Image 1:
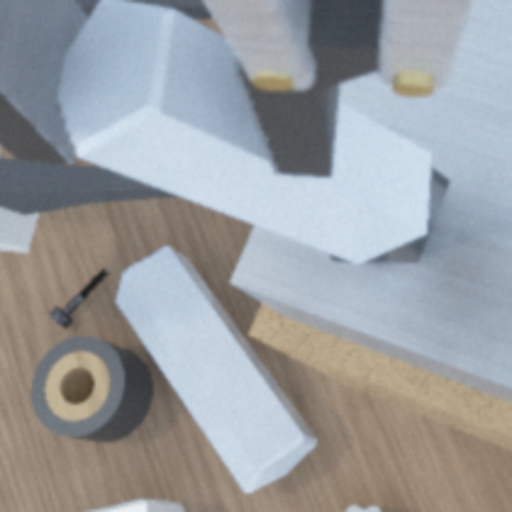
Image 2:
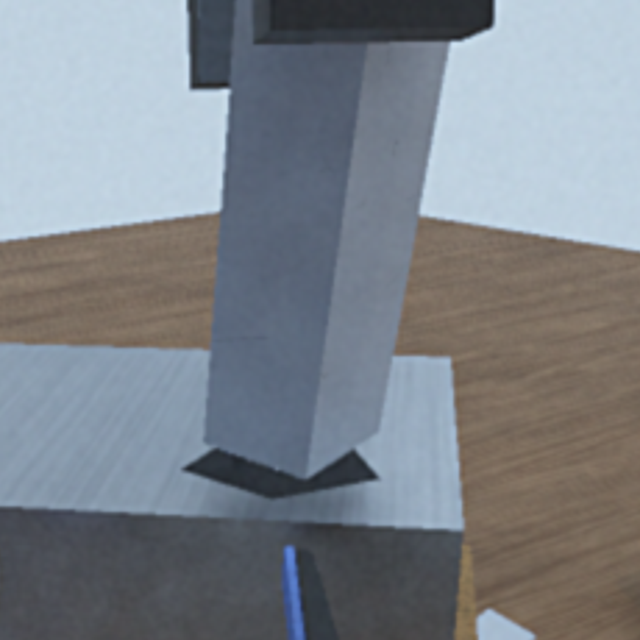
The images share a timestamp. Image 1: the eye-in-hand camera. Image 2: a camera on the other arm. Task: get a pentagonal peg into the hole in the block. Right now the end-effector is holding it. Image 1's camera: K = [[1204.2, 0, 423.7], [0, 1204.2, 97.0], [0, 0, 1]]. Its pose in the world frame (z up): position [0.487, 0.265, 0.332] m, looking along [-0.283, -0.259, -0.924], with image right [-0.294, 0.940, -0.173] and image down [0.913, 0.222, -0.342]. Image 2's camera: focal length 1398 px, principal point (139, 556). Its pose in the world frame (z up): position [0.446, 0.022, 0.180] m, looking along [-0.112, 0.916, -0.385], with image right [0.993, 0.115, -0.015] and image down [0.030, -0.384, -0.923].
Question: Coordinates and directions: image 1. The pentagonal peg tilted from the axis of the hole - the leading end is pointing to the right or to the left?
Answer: Right
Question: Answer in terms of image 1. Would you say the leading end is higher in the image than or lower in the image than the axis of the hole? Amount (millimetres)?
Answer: Lower, 0.9 mm
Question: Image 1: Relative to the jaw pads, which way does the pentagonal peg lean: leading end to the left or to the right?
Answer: Right
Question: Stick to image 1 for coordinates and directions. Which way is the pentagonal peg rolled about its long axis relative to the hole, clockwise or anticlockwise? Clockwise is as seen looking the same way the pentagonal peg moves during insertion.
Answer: Anticlockwise
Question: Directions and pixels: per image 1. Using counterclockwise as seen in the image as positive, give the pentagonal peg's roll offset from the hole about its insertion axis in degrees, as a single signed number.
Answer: 18
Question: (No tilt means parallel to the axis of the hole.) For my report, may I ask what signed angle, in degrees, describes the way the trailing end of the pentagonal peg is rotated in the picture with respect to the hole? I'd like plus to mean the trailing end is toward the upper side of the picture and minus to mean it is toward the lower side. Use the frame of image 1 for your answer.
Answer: +2°
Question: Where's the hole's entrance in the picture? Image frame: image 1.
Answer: (379, 202)
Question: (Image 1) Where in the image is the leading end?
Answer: (384, 199)
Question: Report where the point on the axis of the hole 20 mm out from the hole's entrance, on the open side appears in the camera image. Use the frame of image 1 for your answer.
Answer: (355, 171)
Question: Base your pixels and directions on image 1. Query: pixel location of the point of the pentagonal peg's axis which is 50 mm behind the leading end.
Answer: (203, 114)
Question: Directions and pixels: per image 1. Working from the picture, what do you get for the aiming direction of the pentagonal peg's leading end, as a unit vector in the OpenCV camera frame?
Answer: [0.52, 0.32, 0.79]
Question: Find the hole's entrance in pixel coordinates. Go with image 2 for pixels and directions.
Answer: (282, 464)
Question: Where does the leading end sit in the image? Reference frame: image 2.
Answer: (285, 425)
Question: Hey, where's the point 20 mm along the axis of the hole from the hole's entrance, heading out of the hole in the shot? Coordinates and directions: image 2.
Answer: (285, 318)
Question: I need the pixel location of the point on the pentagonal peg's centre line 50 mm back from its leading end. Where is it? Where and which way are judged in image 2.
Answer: (328, 71)
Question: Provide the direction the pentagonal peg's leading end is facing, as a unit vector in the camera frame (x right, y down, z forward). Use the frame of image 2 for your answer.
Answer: [-0.03, 0.72, 0.69]
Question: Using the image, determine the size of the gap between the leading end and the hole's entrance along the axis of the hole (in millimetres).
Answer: 4.8 mm
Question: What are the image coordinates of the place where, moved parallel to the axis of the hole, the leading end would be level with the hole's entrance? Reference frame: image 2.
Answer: (284, 459)
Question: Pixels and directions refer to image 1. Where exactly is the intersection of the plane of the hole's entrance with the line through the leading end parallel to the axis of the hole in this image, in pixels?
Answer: (389, 206)
